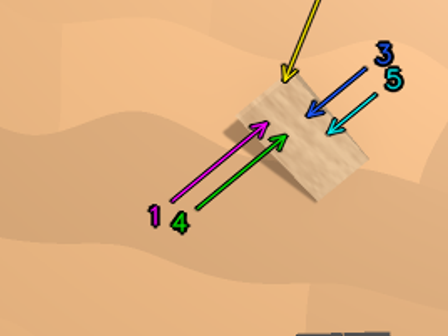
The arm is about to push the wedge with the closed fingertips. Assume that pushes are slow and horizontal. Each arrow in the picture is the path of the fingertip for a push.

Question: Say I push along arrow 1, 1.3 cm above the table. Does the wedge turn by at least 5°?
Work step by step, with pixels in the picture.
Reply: The push goes from (172, 201) to (266, 123).
In the picture, it goes mostly right.
The center of mass is at (296, 126).
The push's line passes above the center of mass.
Pushing right, above the center of mass, turns it clockwise.
Answer: Yes.
